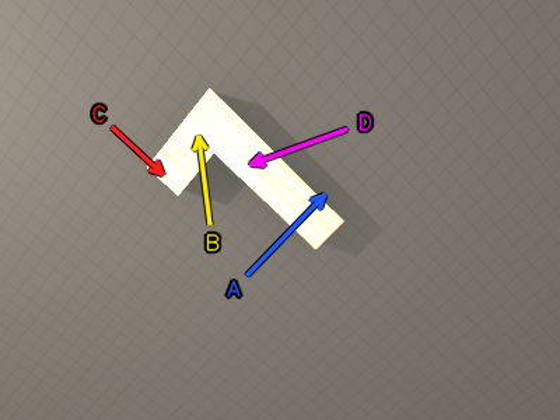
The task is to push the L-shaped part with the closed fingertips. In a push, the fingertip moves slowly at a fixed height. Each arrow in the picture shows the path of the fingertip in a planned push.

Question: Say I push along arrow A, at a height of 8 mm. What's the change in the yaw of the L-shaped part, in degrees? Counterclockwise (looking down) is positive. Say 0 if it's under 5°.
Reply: 30
